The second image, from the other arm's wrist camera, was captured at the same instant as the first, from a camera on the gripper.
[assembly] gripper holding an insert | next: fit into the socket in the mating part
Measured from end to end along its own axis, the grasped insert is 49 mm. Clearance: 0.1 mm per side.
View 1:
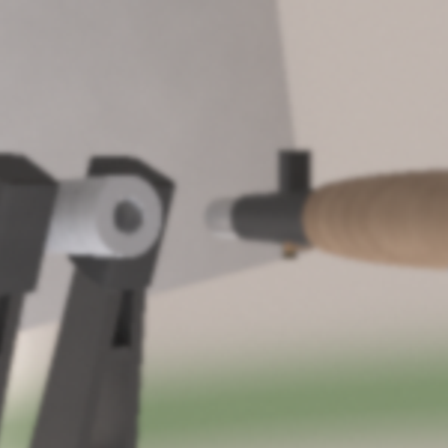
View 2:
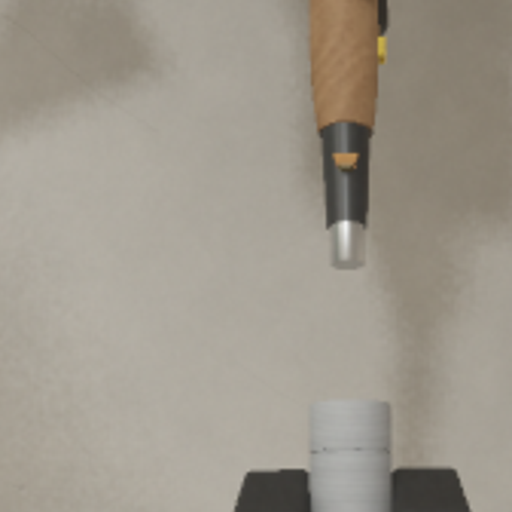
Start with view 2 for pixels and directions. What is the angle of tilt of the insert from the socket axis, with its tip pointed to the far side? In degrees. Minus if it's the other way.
0.0
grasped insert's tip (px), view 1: (219,217)
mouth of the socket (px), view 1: (128,216)
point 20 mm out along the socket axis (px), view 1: (222,217)
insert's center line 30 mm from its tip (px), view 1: (412,219)
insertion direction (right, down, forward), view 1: [-0.46, 0.00, 0.89]
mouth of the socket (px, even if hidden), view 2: (349,405)
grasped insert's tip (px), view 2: (347,265)
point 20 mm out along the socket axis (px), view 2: (347,261)
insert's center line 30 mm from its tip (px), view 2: (344,55)
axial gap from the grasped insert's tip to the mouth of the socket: 19.4 mm
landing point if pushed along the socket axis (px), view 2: (349,405)
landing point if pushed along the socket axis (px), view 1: (128,216)
